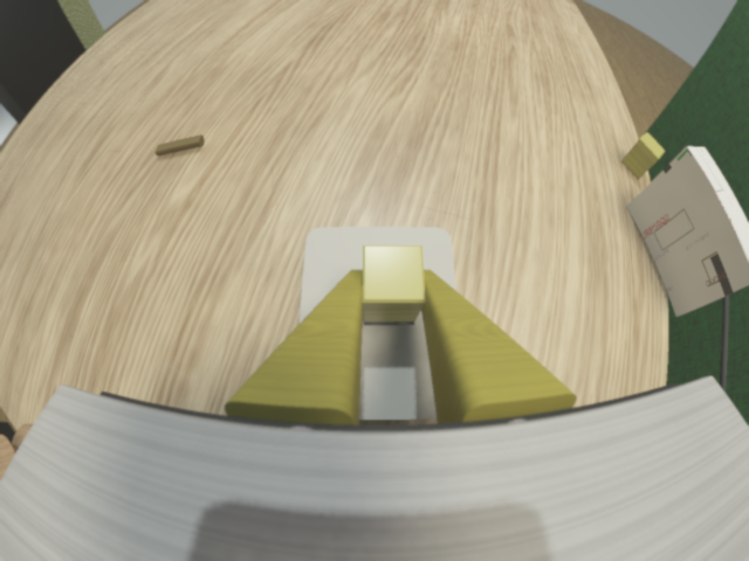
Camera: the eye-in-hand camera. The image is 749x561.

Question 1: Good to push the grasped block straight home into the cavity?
Yes. It's lined up and straight, so push it straight in.
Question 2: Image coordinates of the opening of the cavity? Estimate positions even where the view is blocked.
(389, 301)
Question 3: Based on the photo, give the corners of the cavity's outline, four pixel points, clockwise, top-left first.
(364, 277), (412, 278), (414, 325), (364, 325)
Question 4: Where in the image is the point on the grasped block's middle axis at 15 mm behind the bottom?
(391, 285)
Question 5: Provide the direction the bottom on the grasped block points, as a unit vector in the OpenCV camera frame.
[0.00, 0.34, 0.94]
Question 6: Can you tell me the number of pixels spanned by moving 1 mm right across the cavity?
2.5
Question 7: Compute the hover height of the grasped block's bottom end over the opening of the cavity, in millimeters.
3.5
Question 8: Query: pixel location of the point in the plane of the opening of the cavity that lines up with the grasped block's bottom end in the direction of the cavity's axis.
(389, 300)
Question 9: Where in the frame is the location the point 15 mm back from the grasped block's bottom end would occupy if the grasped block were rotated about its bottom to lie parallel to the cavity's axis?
(391, 285)
